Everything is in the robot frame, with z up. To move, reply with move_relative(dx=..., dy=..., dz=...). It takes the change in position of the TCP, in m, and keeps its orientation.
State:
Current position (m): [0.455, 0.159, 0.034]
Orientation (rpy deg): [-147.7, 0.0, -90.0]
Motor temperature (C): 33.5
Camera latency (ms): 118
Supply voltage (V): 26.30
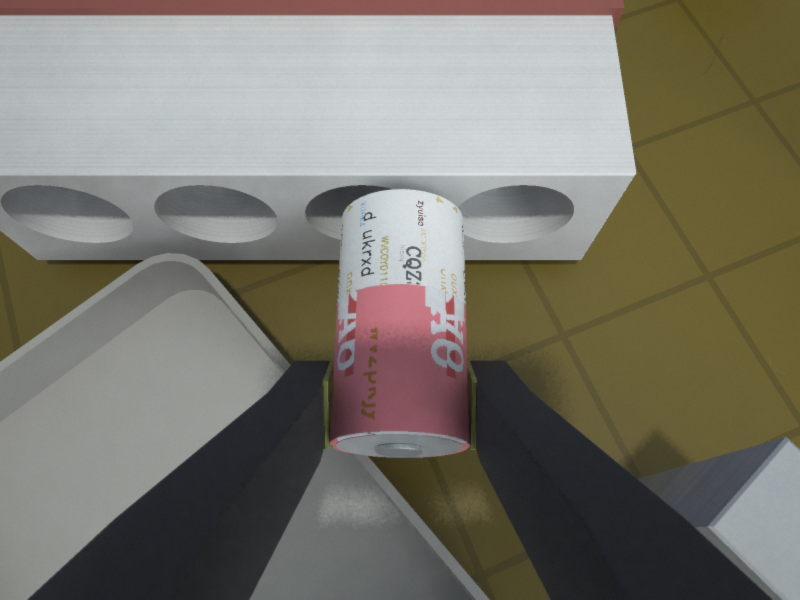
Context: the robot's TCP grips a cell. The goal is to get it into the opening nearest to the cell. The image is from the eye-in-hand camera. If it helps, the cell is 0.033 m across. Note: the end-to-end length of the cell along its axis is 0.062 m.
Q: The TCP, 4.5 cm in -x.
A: move_relative(dx=-0.045, dy=0.000, dz=0.000)

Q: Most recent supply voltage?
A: 26.30 V
